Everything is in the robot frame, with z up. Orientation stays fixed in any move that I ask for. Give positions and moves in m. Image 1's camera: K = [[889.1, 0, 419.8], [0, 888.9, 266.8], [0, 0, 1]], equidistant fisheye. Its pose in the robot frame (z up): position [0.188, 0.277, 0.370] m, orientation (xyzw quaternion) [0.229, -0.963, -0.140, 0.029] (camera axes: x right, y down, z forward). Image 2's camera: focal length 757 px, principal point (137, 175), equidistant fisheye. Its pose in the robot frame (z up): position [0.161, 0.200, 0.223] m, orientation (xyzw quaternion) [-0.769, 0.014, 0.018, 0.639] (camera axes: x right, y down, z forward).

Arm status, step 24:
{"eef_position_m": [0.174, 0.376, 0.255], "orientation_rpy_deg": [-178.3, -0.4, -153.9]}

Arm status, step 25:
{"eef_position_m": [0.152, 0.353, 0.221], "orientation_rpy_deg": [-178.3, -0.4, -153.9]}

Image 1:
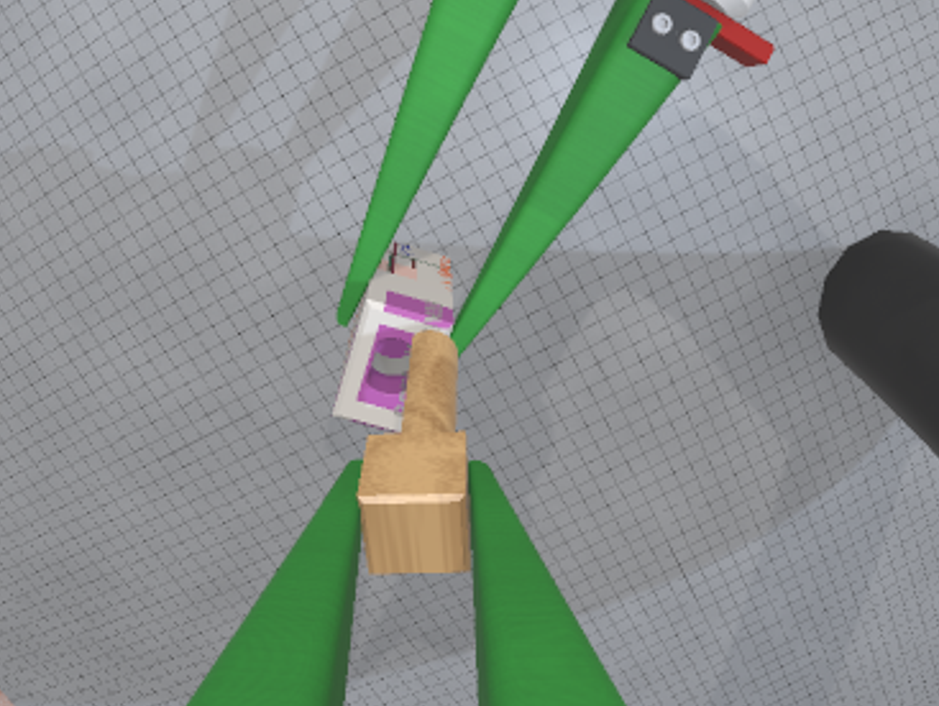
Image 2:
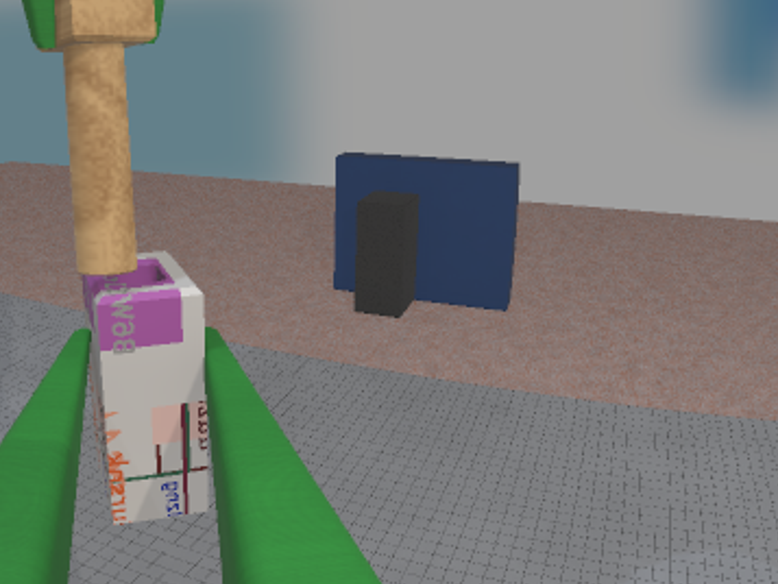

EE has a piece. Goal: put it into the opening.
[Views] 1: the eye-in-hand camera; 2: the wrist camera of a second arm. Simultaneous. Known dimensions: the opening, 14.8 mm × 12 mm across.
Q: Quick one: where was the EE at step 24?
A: [0.174, 0.376, 0.255]

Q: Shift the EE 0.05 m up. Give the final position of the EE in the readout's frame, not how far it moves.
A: [0.152, 0.353, 0.271]
